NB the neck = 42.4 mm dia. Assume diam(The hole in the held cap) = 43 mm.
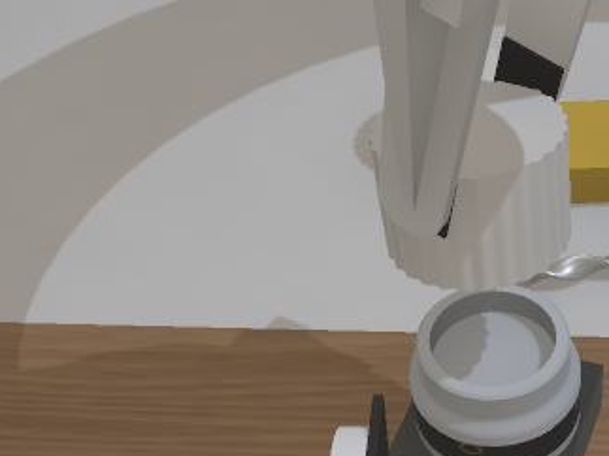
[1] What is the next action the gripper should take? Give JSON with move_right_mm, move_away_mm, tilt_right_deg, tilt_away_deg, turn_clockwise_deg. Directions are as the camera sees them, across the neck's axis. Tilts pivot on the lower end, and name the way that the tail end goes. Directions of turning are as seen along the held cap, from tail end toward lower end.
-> {"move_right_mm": 1.7, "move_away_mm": -5.5, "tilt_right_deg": 1, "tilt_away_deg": -9, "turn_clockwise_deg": 0}
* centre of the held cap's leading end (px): (479, 234)
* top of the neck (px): (492, 337)
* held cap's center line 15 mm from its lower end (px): (473, 184)
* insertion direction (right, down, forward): [0.02, 0.64, 0.77]
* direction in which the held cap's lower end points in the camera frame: [0.06, 0.75, 0.66]
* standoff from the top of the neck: 33.1 mm
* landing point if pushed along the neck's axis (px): (485, 322)
